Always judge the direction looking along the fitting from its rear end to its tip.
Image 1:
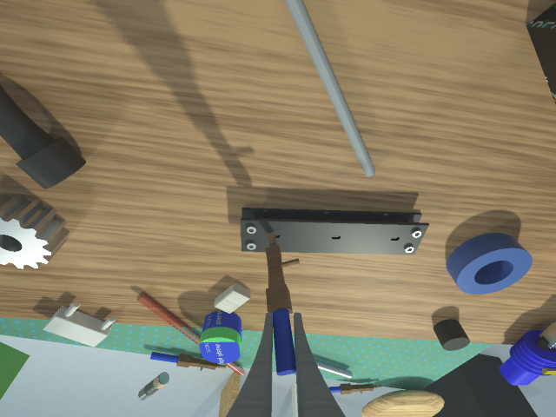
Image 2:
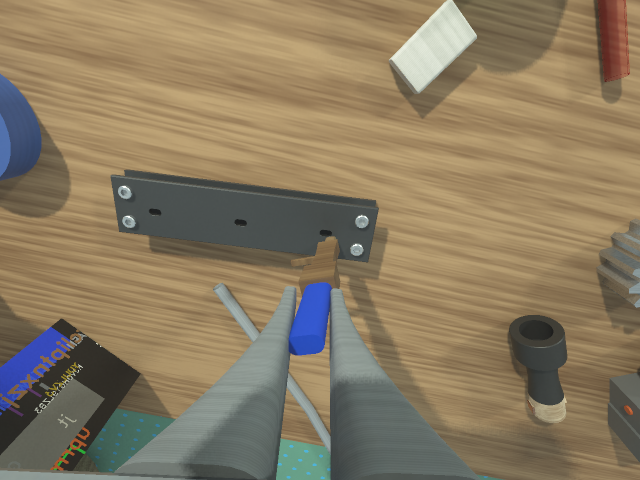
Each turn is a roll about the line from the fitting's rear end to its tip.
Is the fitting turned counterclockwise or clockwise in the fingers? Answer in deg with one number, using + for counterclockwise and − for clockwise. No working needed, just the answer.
15

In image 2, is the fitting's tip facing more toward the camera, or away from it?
away

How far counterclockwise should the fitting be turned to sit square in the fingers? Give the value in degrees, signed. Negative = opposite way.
-15
